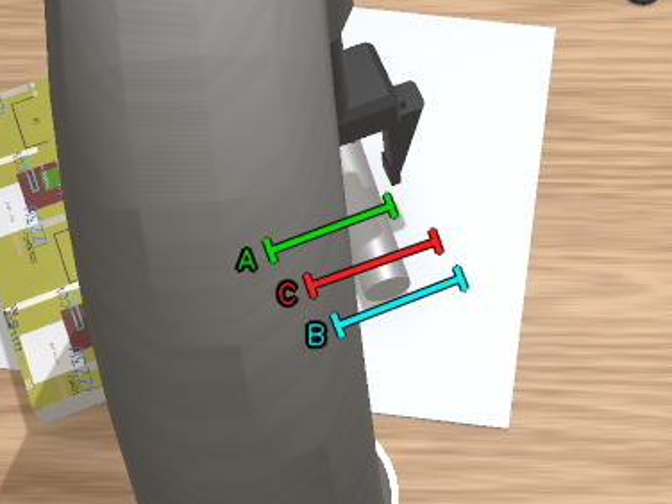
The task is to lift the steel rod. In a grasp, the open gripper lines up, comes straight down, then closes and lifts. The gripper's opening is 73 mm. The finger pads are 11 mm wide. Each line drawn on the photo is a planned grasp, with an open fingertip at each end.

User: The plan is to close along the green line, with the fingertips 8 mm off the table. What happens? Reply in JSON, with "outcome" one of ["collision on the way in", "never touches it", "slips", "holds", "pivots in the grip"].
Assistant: {"outcome": "holds"}
